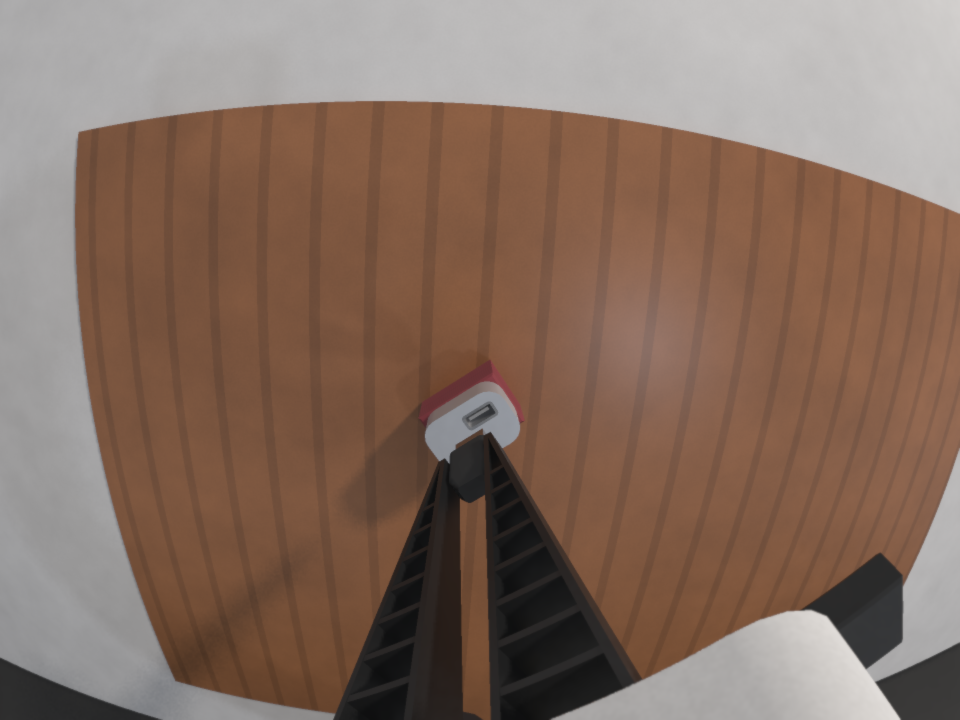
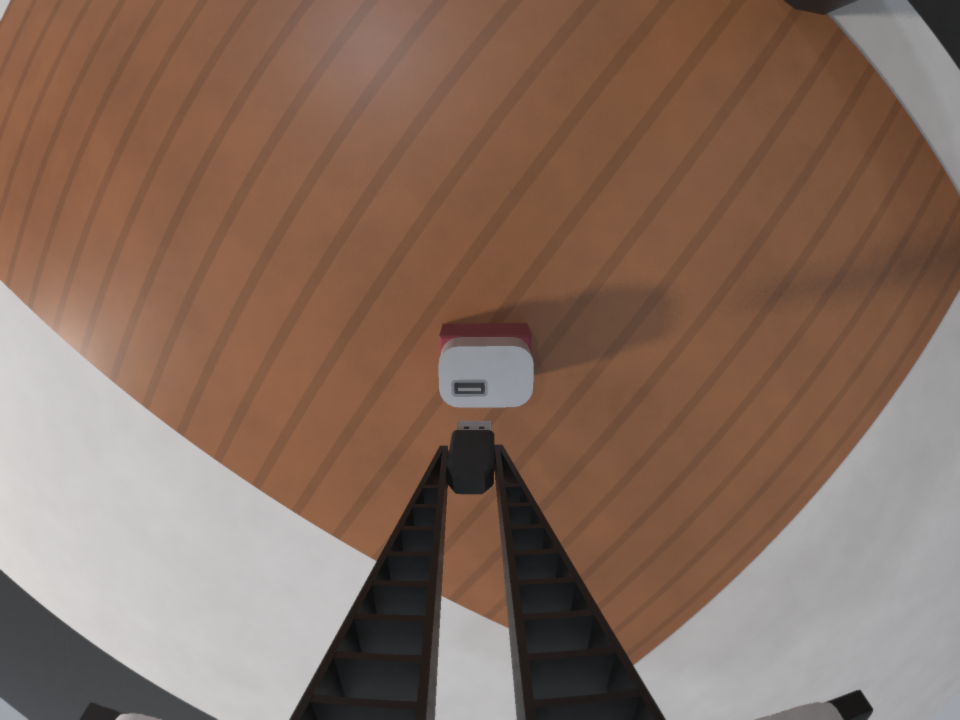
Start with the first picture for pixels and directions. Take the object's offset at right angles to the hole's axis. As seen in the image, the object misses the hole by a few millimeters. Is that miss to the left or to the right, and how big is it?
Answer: To the left, 3.8 mm
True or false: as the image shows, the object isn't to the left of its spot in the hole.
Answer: False
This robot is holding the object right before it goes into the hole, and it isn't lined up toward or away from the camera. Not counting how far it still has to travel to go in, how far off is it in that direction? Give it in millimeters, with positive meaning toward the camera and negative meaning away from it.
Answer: +1.8 mm
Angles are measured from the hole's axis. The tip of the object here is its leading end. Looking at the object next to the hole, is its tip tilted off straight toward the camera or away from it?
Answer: Its tip is tilted off away from the camera.
